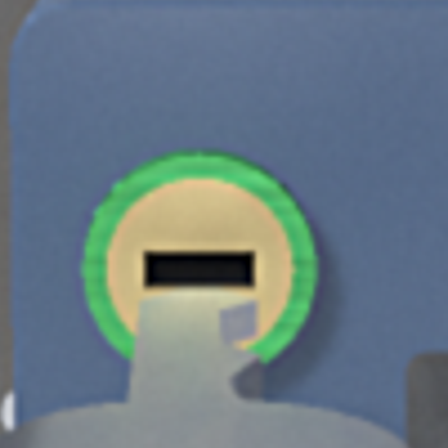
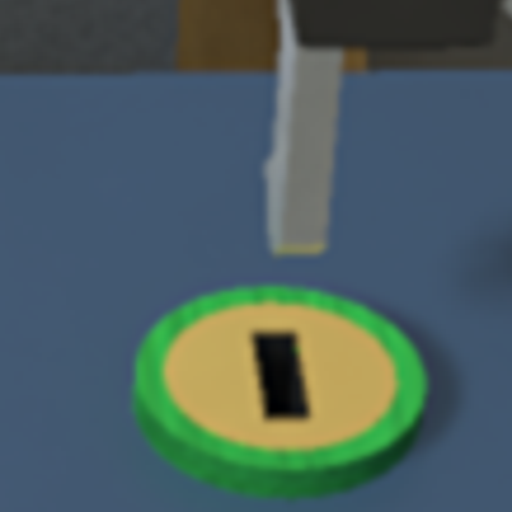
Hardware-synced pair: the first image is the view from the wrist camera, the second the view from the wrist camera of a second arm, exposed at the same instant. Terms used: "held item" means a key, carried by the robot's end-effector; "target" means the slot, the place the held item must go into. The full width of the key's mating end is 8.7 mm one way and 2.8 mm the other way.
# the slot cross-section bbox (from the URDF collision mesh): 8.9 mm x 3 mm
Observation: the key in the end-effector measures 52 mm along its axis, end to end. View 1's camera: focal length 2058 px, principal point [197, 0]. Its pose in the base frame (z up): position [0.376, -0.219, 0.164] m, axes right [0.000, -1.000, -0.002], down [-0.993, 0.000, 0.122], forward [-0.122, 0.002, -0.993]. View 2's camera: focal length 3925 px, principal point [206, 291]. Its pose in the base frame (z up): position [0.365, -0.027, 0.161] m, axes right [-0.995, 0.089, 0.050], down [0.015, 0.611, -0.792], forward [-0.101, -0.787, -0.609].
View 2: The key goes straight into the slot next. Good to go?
Yes. It's lined up and straight, so slide it straight in.
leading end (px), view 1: [200, 307]
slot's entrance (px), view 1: [199, 269]
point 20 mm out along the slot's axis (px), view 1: [199, 342]
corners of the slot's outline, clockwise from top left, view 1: [143, 251], [256, 251], [255, 288], [143, 288]
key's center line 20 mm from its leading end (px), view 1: [198, 391]
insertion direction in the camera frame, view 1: [0.00, -0.12, 0.99]
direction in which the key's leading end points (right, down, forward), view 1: [0.01, -0.12, 0.99]
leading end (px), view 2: [292, 241]
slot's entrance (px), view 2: [280, 375]
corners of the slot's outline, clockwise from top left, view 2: [250, 332], [296, 331], [311, 419], [264, 420]
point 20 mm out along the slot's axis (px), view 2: [300, 116]
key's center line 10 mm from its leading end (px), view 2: [302, 109]
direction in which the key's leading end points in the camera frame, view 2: [-0.05, 0.79, 0.61]
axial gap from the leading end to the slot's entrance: 10.5 mm
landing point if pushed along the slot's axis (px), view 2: [281, 374]
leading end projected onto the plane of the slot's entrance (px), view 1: [200, 271]
